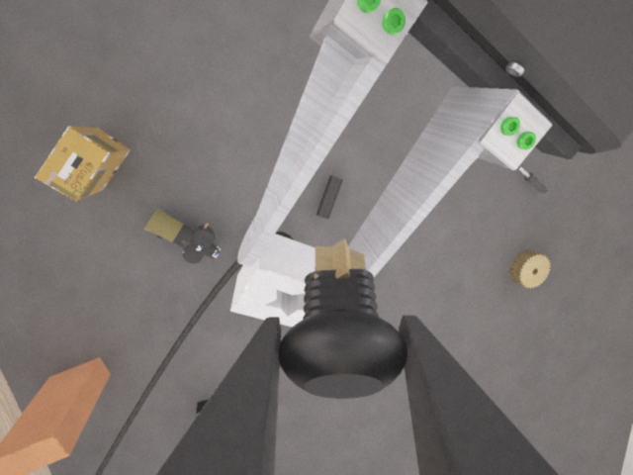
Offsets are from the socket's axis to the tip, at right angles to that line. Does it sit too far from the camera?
No.

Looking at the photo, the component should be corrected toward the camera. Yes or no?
No

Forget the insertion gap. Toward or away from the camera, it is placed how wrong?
Too much toward the camera

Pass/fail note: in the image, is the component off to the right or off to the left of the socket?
Off to the right

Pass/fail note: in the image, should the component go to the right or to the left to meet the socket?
To the left
